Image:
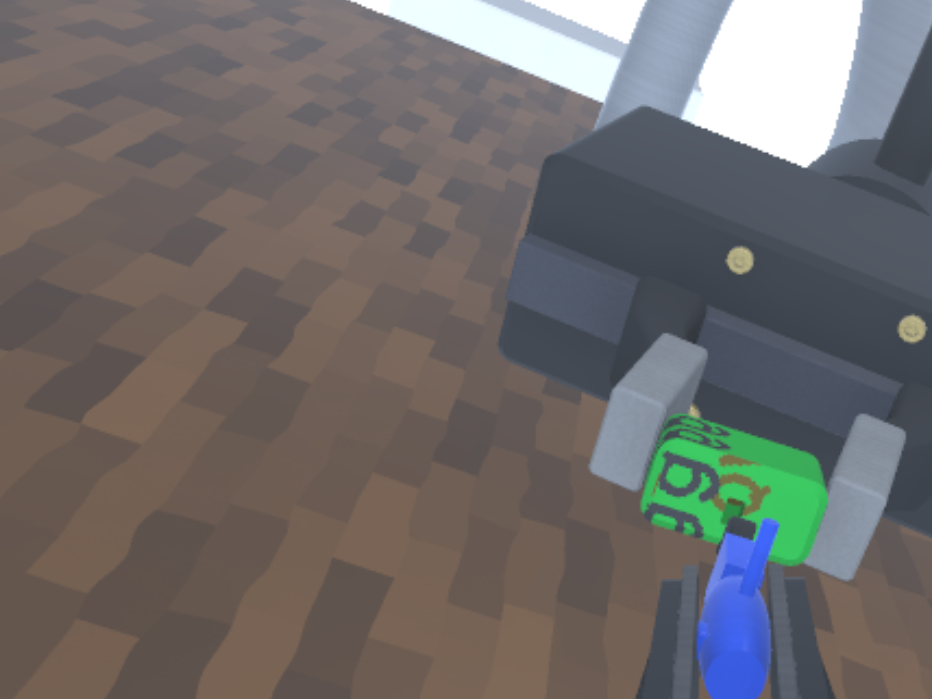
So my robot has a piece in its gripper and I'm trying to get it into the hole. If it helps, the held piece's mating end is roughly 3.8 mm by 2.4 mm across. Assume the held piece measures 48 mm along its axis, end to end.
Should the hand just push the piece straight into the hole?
Yes. It's lined up and straight, so guide it straight in.
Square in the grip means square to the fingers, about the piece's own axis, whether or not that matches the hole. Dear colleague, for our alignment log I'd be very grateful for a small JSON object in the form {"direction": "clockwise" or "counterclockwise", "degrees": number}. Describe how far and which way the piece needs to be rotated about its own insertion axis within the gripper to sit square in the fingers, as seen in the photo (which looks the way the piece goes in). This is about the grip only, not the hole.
{"direction": "counterclockwise", "degrees": 19.0}
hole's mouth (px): [733, 512]
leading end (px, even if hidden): [732, 529]
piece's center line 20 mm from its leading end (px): [733, 581]
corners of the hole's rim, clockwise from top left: [728, 496], [746, 502], [737, 528], [719, 523]
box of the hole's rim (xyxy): [719, 496, 746, 528]
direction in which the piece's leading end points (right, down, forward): [0.01, -0.24, 0.97]
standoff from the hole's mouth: 0.71 cm
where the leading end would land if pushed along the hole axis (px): [732, 513]
